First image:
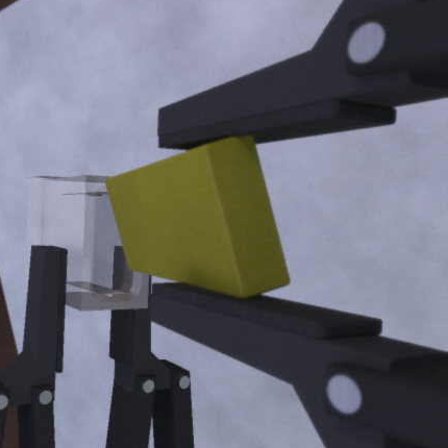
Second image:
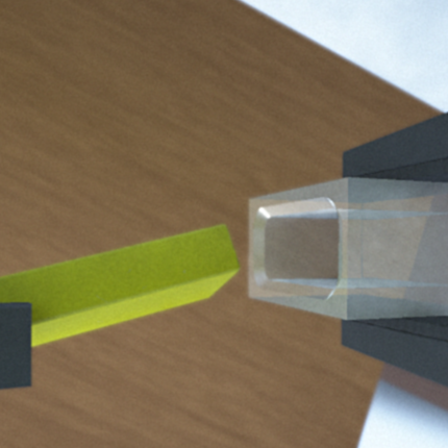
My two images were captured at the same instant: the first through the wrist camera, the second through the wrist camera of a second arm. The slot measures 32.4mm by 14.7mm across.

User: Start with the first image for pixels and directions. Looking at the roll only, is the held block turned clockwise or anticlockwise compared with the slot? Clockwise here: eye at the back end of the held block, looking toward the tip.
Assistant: Anticlockwise
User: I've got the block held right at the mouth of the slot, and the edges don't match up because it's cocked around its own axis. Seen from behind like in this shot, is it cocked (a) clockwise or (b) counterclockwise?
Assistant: b
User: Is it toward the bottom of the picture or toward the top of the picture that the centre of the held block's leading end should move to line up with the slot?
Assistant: Down
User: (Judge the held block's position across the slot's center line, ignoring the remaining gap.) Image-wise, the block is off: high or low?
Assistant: High
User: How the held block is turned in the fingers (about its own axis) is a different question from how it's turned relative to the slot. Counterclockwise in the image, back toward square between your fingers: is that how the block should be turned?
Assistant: No
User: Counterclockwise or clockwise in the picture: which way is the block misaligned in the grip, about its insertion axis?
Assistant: counterclockwise
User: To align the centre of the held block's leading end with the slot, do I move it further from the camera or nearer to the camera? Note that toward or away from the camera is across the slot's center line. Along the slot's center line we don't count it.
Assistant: Further
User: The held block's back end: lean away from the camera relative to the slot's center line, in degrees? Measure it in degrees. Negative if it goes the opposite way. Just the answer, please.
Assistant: -14
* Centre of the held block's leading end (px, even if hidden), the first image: (131, 221)
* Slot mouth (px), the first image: (117, 243)
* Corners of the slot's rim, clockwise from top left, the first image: (98, 190), (140, 192), (135, 294), (95, 295)
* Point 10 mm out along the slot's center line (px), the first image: (135, 246)
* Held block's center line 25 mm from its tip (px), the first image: (164, 219)
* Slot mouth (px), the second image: (289, 248)
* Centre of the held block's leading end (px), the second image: (217, 264)
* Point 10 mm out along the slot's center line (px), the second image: (244, 248)
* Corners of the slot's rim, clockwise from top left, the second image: (256, 216), (332, 206), (332, 290), (256, 279)
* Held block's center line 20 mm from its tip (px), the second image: (124, 288)
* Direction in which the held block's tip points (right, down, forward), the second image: [0.93, -0.23, 0.28]
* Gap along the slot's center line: 12.9 mm
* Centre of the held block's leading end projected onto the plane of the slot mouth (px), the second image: (273, 263)
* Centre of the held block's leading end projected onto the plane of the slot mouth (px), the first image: (109, 219)
